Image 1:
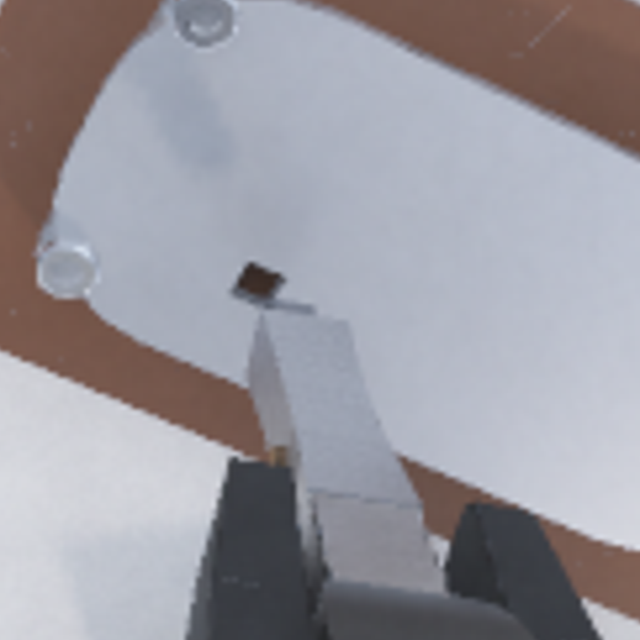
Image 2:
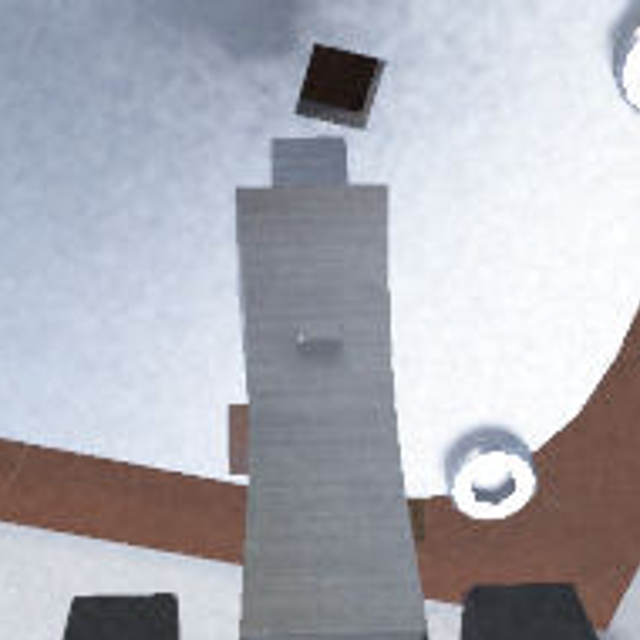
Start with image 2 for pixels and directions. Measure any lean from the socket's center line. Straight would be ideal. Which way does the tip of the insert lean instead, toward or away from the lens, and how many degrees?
Toward the lens, 8.2°
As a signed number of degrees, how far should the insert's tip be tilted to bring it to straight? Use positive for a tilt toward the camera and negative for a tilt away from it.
-8.2°
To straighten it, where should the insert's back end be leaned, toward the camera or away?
It should be leaned toward the camera.
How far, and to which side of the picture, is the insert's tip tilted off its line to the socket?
3.0° to the right
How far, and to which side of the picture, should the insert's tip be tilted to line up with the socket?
3.0° to the left
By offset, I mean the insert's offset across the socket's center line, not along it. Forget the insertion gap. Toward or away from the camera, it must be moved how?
Toward the camera
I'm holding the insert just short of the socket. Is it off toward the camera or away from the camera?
It's off away from the camera.
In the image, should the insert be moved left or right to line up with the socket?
Right
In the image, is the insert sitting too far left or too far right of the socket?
Left
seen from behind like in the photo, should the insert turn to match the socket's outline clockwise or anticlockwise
clockwise
